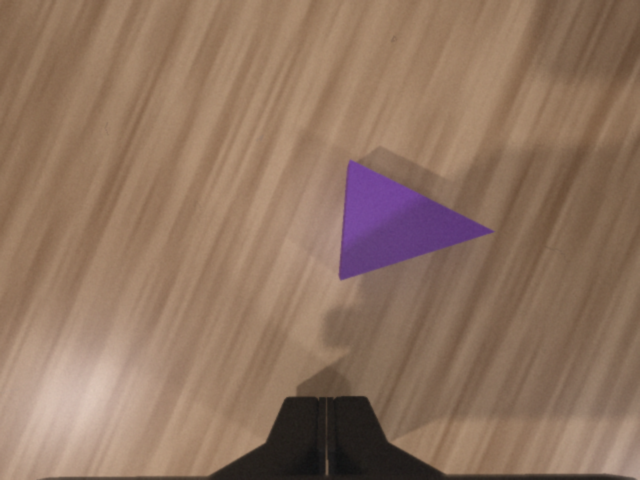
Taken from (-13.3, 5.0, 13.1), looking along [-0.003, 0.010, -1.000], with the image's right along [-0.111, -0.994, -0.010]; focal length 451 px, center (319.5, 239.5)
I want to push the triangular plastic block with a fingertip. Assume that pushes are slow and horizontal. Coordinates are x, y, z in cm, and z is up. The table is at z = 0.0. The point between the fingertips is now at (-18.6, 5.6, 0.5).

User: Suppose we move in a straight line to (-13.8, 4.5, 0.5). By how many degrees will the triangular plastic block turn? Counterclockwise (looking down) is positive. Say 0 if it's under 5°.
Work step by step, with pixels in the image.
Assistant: The push goes from (326, 430) to (347, 254).
In the image, it goes mostly up.
The center of mass is at (390, 224).
The push's line passes left of the center of mass.
Pushing up, left of the center of mass, turns it clockwise.
Answer: -28
